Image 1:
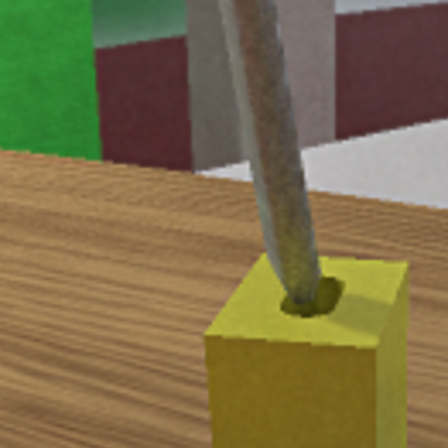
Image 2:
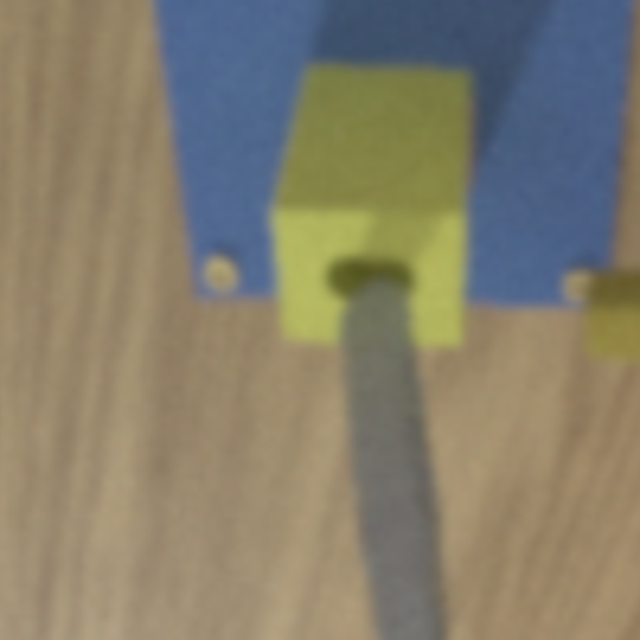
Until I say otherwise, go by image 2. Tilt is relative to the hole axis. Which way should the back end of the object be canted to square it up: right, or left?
It should be canted left.

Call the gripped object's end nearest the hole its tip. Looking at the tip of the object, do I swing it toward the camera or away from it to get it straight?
Away

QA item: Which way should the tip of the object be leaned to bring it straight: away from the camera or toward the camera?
The tip should be leaned 5° away from the camera.

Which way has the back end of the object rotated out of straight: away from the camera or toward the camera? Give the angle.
Away from the camera, 5°

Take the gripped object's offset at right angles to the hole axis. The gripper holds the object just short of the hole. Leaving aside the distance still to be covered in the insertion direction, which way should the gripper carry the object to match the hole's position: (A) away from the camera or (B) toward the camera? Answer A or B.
B

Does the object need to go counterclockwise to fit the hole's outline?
No
